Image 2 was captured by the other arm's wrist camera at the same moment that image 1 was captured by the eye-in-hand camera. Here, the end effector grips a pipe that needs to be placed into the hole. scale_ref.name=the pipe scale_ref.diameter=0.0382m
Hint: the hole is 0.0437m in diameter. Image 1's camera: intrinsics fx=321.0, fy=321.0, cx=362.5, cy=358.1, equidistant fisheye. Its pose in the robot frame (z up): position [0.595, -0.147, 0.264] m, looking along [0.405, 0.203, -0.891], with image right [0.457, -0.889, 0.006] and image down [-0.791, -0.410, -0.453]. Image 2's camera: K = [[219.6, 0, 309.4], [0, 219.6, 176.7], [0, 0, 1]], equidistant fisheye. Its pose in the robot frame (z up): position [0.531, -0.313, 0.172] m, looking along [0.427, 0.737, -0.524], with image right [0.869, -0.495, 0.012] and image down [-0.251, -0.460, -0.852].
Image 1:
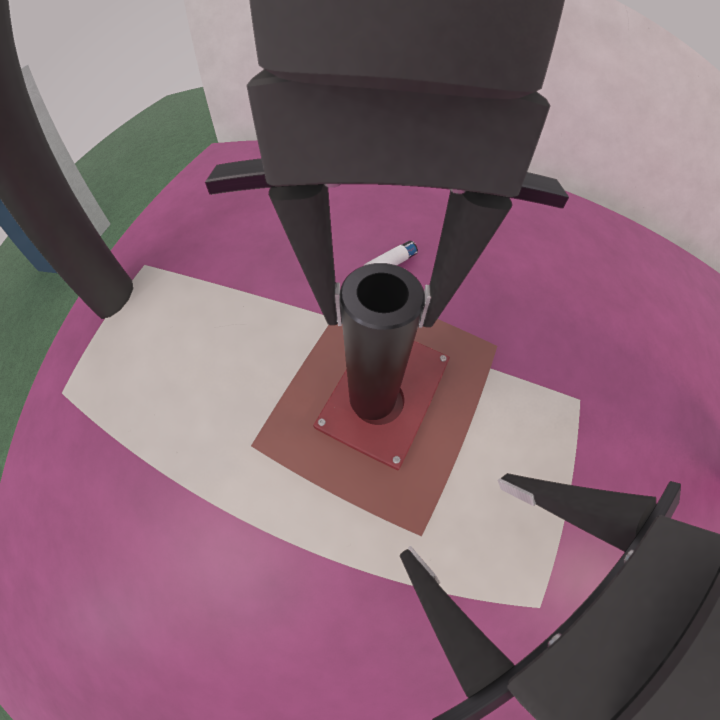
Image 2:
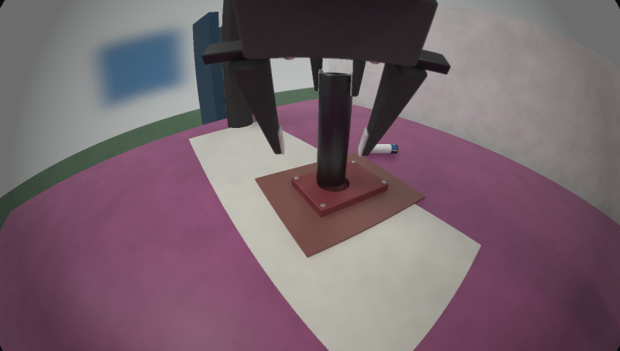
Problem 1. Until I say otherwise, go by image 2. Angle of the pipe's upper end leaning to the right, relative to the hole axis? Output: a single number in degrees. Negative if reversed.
0

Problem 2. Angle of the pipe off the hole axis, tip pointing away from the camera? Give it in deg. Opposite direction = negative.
0
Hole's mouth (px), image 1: (378, 399)
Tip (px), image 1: (372, 397)
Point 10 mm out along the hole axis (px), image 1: (378, 395)
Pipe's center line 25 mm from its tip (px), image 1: (373, 386)
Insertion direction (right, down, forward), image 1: [-0.01, 0.45, 0.89]
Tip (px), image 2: (330, 178)
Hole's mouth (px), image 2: (333, 182)
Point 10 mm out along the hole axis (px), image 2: (333, 175)
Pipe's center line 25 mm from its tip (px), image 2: (331, 162)
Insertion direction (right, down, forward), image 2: [-0.01, 0.85, 0.52]
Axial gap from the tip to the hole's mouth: 3.6 mm
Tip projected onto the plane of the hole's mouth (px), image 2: (330, 181)
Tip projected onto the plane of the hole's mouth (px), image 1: (372, 399)

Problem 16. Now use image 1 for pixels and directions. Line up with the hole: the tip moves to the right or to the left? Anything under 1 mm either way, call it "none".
Right

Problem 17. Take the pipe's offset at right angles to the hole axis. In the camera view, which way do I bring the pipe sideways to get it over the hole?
To the right

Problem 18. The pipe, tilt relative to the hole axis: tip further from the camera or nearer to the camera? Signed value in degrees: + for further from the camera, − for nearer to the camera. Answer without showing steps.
0
